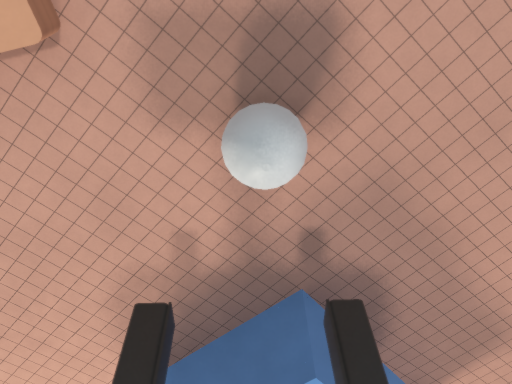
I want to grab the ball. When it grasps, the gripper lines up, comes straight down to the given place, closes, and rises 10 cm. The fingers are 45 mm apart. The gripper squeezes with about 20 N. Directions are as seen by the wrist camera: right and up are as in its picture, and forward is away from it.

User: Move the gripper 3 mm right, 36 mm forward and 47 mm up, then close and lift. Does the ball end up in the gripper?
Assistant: Yes.

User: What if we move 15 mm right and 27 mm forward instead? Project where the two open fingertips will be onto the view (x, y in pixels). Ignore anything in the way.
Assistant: [230, 292] and [354, 289]

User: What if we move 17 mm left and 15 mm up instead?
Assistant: [114, 264] and [266, 262]

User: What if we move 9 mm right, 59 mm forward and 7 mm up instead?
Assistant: [219, 259] and [322, 258]

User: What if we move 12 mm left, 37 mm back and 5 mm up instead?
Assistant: [81, 342] and [297, 337]

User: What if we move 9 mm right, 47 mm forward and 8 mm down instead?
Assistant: [219, 299] and [328, 297]

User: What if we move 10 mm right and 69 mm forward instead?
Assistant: [225, 270] and [322, 268]

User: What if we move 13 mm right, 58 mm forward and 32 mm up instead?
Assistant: [229, 202] and [332, 200]
